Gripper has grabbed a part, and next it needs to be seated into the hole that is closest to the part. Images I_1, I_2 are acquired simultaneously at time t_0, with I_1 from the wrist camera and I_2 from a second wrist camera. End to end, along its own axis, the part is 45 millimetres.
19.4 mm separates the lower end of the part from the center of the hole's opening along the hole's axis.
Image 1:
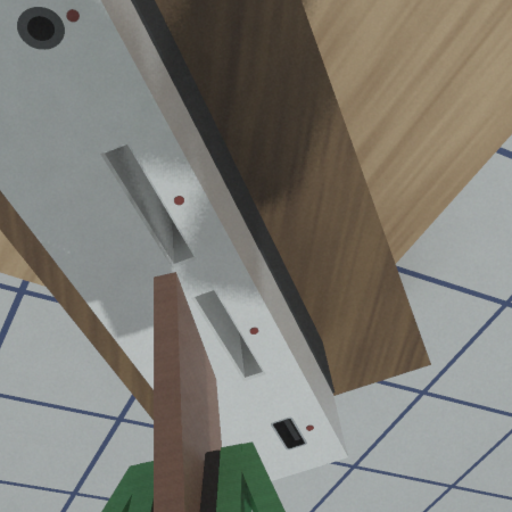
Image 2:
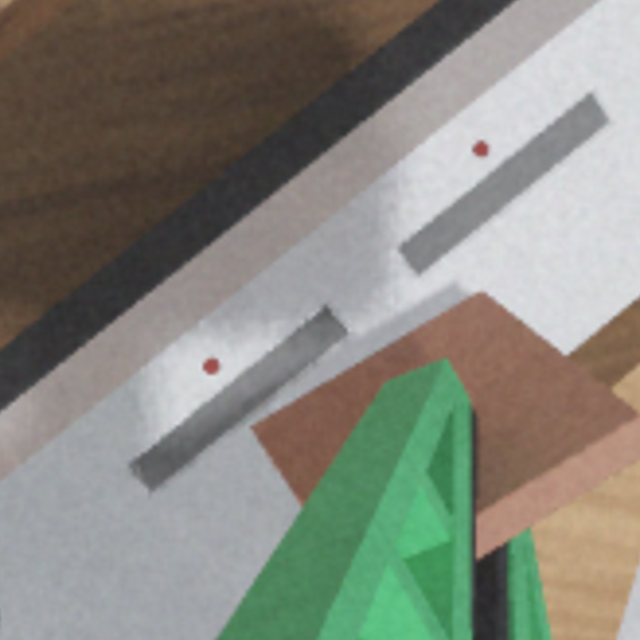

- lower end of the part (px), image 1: [186, 330]
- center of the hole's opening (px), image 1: [152, 209]
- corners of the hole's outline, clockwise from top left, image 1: [104, 154], [127, 146], [194, 258], [173, 265]
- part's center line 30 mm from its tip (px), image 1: [194, 484]
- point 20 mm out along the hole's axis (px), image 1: [151, 284]
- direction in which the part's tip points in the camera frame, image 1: [-0.10, -0.60, 0.80]
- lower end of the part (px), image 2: [374, 371]
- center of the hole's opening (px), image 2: [240, 400]
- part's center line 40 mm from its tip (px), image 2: [494, 498]
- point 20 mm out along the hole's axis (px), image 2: [279, 455]
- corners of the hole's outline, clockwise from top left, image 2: [127, 467], [328, 305], [350, 333], [152, 494]
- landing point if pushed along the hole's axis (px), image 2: [329, 323]
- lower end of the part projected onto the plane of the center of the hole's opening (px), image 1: [183, 257]
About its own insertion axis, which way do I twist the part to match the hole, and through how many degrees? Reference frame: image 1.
Counterclockwise, through 9.1 degrees.
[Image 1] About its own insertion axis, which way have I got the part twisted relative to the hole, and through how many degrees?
Clockwise, through 9.1 degrees.
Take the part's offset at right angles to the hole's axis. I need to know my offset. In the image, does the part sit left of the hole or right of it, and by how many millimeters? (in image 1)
Right of it, 5.9 mm
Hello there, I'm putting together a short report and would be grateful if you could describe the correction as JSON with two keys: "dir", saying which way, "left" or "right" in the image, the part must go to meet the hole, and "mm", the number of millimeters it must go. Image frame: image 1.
{"dir": "left", "mm": 5.9}
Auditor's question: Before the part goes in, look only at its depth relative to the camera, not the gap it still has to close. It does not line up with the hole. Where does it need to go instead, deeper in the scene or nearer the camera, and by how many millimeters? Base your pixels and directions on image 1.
Nearer the camera, 12.5 mm
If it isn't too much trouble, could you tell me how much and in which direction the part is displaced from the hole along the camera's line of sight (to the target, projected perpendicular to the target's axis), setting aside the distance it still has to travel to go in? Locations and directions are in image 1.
12.5 mm away from the camera
